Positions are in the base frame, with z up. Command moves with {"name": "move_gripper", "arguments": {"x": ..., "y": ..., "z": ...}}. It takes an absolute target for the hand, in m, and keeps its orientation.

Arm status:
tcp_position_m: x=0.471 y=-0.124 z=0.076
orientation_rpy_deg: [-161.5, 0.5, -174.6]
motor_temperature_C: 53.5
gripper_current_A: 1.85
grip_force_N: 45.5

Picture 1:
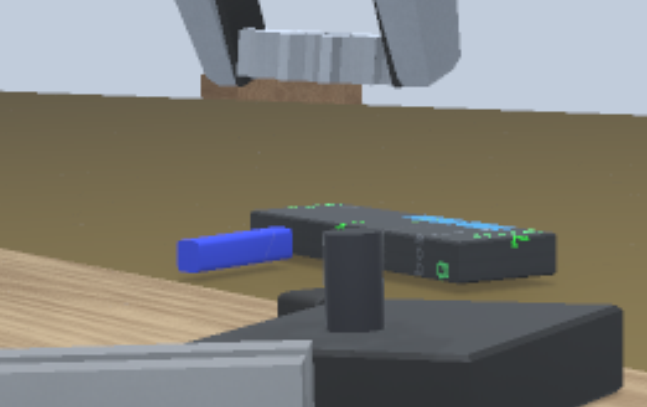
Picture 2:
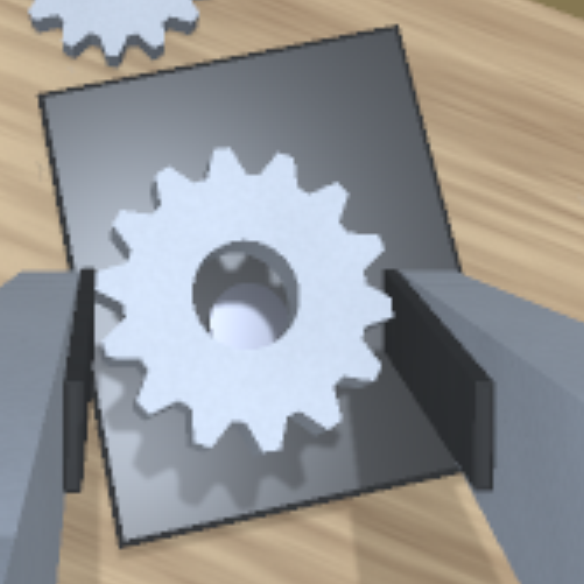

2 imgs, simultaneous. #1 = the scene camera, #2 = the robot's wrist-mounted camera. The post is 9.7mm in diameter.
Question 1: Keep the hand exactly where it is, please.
{"name": "move_gripper", "arguments": {"x": 0.471, "y": -0.124, "z": 0.076}}
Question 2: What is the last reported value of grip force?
45.5 N
